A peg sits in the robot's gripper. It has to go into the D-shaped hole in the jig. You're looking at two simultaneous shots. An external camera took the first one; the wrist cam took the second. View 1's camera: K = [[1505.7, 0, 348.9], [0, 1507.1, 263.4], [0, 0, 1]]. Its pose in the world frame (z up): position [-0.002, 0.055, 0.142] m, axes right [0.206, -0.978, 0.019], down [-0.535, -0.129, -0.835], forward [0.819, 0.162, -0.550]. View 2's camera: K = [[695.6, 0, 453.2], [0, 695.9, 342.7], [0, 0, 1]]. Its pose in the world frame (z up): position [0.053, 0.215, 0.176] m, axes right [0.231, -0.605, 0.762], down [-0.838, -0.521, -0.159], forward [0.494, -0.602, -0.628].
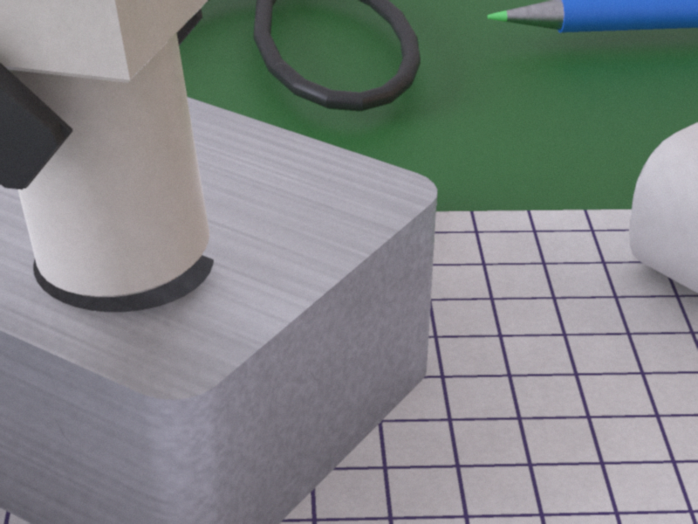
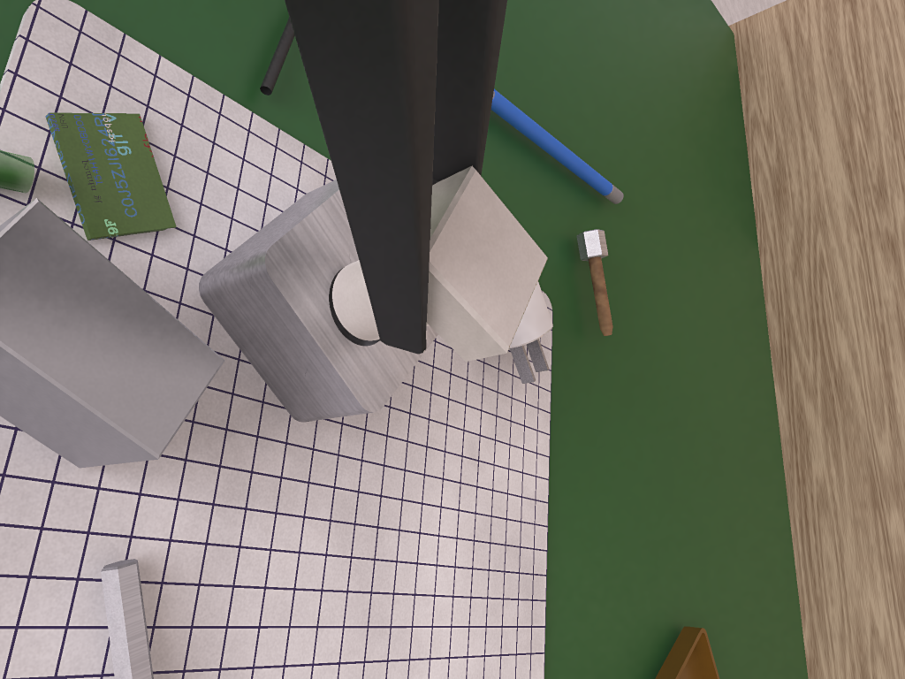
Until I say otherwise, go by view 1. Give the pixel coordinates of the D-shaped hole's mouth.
[124, 260]
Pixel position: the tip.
[124, 248]
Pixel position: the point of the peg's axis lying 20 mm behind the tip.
[96, 117]
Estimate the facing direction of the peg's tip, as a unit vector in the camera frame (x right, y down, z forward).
[0.08, 0.81, 0.57]
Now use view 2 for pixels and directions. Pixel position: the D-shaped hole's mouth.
[361, 305]
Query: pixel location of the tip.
[364, 301]
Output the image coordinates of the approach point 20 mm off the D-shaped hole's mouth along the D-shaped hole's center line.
[411, 291]
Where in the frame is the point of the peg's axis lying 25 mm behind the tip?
[421, 282]
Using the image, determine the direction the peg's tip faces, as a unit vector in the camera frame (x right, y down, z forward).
[-0.69, 0.16, 0.71]
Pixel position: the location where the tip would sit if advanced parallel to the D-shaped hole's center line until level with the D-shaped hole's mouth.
[361, 302]
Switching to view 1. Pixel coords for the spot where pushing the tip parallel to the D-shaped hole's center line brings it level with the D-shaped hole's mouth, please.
[124, 257]
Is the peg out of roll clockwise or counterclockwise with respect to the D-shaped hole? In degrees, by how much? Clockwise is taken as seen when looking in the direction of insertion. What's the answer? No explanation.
12° counterclockwise
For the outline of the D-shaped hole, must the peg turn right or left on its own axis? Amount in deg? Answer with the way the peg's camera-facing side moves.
12° left
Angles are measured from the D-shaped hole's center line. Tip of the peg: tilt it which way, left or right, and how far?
6° to the left
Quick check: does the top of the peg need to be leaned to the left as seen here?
No.
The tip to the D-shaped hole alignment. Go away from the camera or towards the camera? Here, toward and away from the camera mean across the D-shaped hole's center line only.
Towards
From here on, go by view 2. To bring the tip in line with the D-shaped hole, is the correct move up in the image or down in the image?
Down
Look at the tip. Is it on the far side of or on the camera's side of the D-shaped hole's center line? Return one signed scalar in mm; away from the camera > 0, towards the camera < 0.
0.5
